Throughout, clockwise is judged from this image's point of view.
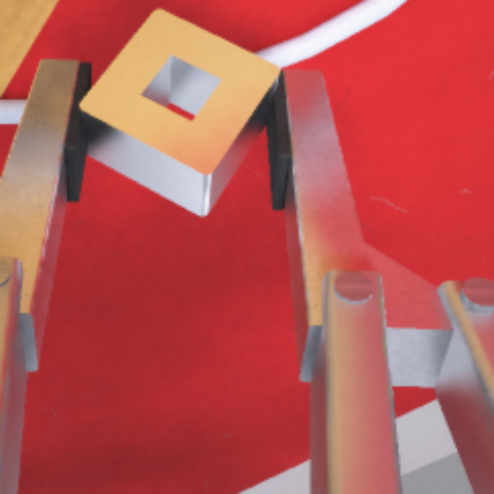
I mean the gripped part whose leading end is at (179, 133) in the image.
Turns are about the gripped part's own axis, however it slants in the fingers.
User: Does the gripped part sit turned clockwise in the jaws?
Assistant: yes
